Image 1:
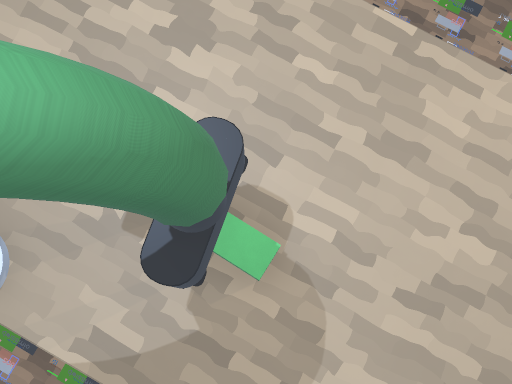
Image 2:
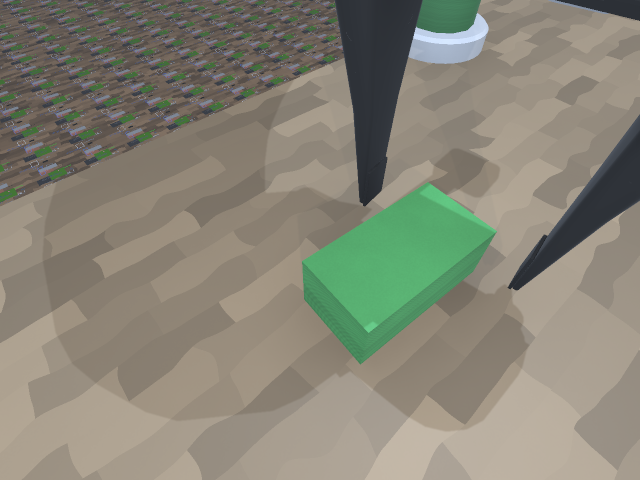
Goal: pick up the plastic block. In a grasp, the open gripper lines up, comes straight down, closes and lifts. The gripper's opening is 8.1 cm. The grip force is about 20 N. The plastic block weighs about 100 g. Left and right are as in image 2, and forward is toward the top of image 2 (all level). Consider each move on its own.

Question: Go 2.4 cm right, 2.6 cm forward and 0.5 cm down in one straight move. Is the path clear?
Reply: Yes.

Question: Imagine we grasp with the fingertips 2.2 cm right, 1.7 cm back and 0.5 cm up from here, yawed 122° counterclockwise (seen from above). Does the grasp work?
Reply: No

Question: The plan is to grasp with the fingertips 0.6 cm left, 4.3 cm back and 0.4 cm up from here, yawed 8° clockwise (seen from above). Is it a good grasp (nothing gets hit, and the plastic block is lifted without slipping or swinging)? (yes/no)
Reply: no

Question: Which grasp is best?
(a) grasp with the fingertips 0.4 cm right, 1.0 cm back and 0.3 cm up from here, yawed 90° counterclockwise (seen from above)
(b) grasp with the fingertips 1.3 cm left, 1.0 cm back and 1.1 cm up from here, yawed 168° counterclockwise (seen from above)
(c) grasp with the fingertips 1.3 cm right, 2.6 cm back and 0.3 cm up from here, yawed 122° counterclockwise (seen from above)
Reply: (b)

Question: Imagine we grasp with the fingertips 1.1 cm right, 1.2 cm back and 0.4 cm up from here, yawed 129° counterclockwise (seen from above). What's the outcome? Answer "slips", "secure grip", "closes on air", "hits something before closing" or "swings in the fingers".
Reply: slips

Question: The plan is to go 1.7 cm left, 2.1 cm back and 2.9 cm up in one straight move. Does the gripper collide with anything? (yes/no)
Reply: no

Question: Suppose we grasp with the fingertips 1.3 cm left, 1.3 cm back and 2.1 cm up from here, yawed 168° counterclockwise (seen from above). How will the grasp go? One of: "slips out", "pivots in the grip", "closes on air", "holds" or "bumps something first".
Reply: closes on air

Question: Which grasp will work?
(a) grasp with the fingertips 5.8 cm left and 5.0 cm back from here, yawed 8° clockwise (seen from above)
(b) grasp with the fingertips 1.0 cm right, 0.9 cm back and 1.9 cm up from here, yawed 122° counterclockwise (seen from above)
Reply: (a)

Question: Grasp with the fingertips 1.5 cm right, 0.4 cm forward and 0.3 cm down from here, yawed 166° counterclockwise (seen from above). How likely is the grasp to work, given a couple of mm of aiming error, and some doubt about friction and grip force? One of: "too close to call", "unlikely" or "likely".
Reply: too close to call

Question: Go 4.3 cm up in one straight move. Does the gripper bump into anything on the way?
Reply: No
